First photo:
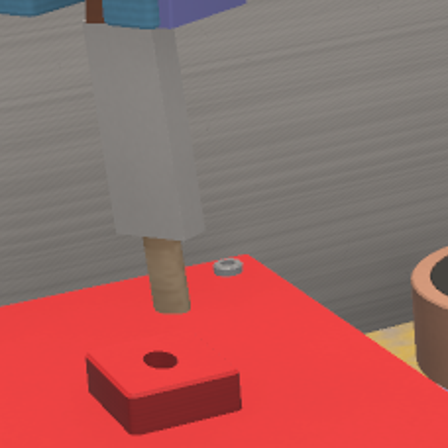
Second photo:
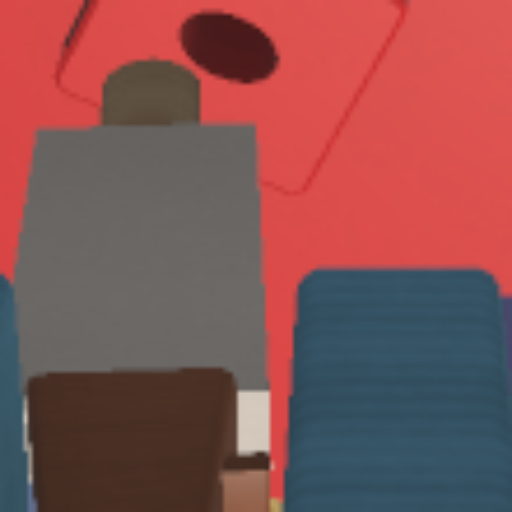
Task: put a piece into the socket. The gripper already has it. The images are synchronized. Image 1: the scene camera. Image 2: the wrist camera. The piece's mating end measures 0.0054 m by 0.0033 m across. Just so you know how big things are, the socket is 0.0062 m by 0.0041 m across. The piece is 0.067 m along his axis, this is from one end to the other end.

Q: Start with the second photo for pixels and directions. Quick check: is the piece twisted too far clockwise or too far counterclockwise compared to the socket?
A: counterclockwise

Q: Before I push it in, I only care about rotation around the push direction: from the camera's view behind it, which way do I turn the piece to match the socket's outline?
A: Clockwise

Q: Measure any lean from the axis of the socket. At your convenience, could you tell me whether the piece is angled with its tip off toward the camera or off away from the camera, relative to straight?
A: Away

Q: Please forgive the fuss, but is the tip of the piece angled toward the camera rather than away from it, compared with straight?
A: No

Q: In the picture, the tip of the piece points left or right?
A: left

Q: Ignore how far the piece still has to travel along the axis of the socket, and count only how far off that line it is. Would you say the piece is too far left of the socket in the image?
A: Yes

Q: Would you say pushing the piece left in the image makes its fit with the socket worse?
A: Yes

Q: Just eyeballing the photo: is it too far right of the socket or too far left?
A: It's too far left.
